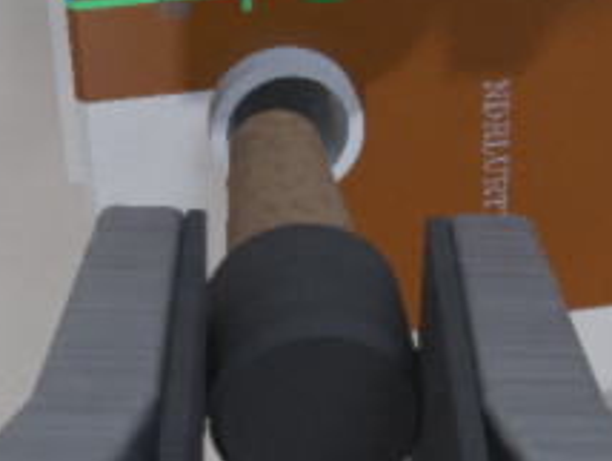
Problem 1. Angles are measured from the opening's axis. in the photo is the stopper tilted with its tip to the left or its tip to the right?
right
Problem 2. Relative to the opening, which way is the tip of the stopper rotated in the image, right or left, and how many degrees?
Right, 4 degrees
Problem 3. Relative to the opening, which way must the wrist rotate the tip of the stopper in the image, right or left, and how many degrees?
Left, 4 degrees
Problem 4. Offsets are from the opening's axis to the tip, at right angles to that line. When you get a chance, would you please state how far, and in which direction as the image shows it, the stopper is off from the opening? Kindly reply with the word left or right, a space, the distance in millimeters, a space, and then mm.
left 2 mm
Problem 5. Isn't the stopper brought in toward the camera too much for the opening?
No
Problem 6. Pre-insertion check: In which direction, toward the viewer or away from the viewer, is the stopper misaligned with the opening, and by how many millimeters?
Away from the viewer, 1 mm
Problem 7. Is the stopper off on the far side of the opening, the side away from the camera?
Yes
